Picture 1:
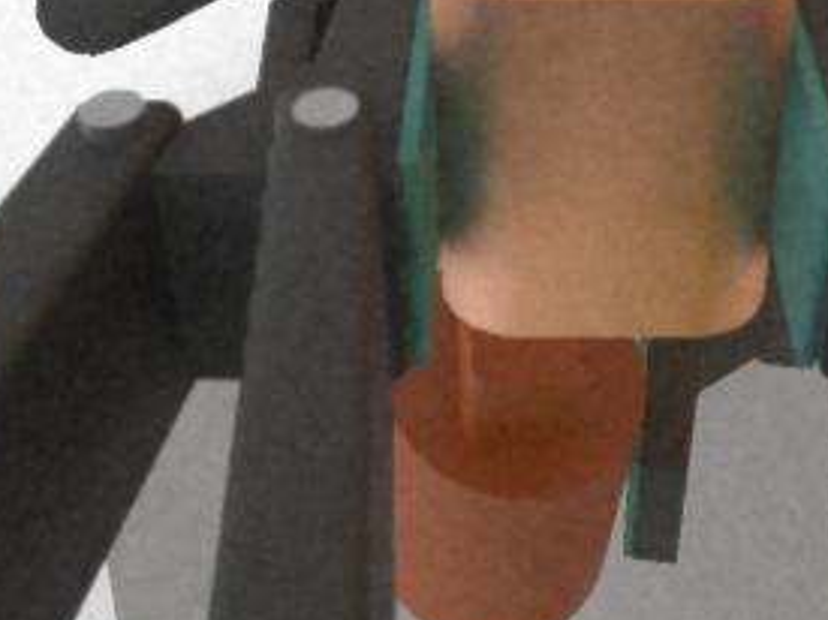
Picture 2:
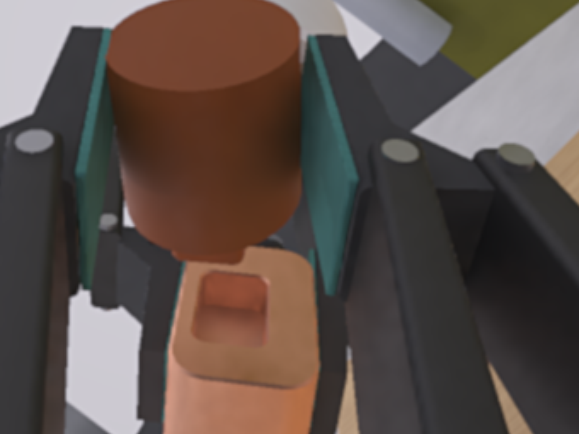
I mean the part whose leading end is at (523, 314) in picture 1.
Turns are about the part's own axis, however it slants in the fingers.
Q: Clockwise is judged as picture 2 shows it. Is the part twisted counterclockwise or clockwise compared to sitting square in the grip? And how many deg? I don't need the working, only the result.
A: 12° clockwise
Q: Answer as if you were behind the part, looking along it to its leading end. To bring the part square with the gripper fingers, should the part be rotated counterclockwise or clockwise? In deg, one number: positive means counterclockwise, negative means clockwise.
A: 12
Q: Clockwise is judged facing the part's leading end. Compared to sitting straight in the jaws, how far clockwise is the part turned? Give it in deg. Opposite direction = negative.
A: -12
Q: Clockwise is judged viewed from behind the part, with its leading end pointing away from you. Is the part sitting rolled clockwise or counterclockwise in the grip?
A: Clockwise
